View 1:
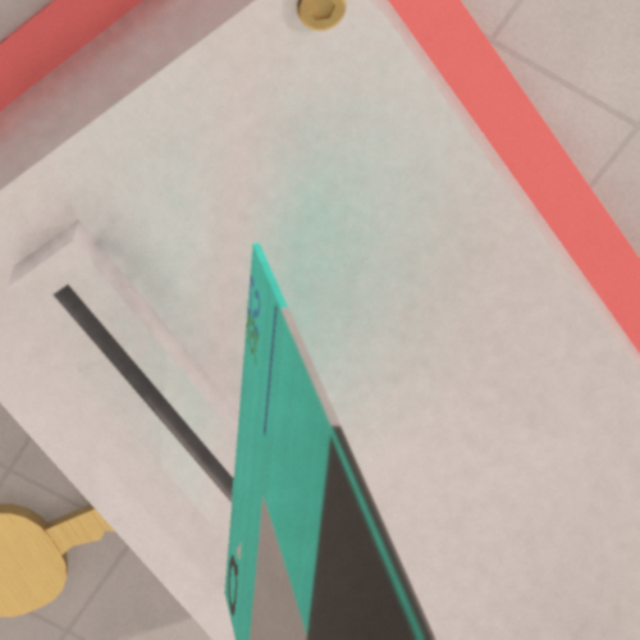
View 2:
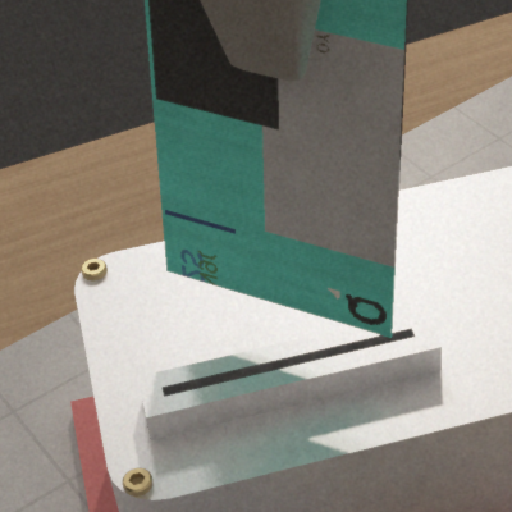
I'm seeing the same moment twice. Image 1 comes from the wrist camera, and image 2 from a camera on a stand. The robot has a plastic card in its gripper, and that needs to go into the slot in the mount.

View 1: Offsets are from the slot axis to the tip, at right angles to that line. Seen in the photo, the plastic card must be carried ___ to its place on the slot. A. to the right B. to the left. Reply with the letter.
B
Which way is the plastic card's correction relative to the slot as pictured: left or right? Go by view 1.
Left
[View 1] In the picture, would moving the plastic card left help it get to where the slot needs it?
Yes
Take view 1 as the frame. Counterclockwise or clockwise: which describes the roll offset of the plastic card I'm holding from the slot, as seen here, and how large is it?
Clockwise, 40°.
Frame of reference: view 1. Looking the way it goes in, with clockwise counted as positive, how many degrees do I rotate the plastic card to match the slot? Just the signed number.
-40
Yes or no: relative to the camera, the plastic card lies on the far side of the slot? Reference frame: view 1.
No
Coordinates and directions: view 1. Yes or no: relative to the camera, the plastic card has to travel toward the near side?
No
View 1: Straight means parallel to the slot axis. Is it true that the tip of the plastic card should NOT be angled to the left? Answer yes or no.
yes
